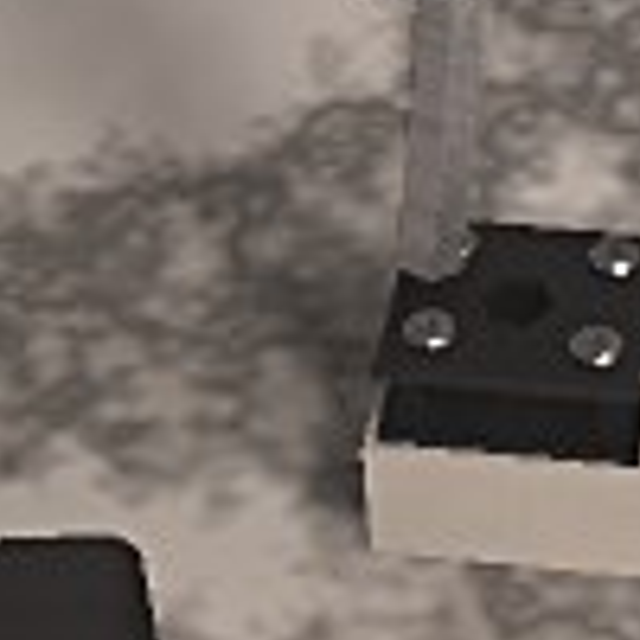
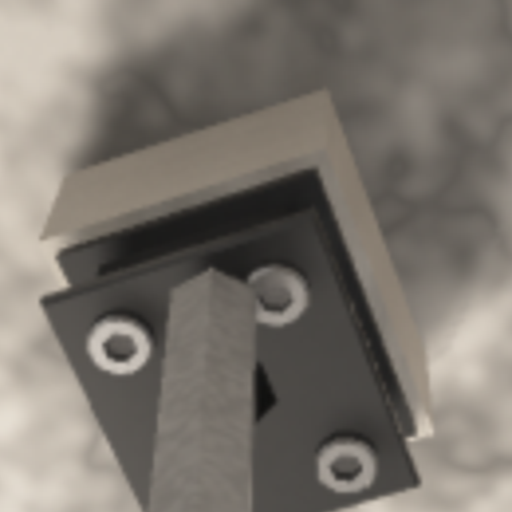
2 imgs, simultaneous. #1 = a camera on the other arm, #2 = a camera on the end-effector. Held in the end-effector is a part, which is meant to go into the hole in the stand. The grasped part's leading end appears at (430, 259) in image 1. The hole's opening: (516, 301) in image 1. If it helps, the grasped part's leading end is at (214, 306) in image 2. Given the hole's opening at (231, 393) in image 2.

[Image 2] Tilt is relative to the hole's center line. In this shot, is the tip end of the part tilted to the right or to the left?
It's tilted to the left.
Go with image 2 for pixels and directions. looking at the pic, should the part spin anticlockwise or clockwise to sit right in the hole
anticlockwise
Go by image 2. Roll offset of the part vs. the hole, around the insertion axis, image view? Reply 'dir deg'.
cw 19
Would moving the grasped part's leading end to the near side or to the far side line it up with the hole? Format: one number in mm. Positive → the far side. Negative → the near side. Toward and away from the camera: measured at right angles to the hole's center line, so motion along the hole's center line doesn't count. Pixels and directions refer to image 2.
9.9
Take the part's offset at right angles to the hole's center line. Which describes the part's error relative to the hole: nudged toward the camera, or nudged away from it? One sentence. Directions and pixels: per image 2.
It's nudged toward the camera.
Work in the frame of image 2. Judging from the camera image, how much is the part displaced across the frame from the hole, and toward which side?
2.4 mm toward the left
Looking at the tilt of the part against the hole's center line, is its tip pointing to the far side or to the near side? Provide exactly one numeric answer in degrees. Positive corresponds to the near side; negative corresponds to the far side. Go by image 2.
5
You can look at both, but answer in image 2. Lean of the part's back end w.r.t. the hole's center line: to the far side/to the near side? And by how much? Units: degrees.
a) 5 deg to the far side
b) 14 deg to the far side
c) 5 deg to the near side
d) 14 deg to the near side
a
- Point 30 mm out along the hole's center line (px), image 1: (509, 88)
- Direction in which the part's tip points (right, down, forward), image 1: [-0.15, 0.73, 0.67]
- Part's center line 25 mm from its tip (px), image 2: (202, 487)
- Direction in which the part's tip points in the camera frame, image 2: [-0.06, -0.55, 0.83]
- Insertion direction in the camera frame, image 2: [-0.03, -0.47, 0.88]
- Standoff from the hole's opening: 2.8 mm
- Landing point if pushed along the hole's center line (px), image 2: (216, 292)
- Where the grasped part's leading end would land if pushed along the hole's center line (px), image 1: (431, 278)
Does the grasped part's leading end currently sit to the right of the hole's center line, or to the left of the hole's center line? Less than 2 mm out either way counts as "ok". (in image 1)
Left
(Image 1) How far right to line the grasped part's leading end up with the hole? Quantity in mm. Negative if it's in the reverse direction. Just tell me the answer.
9.2
